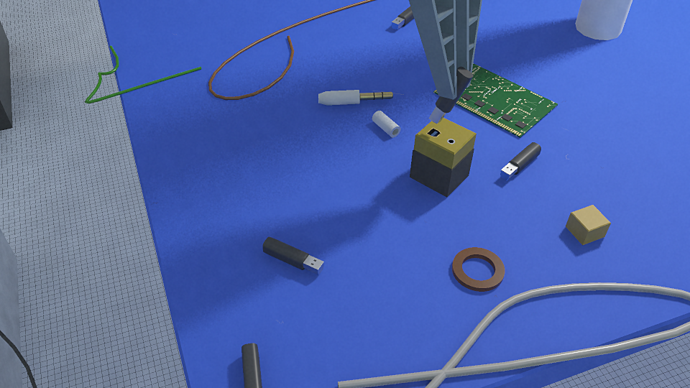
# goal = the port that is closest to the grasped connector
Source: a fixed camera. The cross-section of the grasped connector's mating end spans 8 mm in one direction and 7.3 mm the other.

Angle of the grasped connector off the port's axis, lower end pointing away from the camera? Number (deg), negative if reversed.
-5
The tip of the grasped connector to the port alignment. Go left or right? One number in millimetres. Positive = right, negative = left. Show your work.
Lower end at (434,119), port at (434,132)
Gap along the axis ≈ 12.0 mm
Pushed straight in, it lands at (433,132)
Its miss has a component of 1.0 px left
Scale that way ≈ 1.36 px/mm
Offset = 1.0 / 1.36 = 0.7 mm
So: 0.7
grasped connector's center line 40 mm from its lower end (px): (462,77)
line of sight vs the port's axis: 50 degrees
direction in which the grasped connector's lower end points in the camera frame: [-0.37, 0.66, 0.66]
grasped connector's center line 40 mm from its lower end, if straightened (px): (441,74)
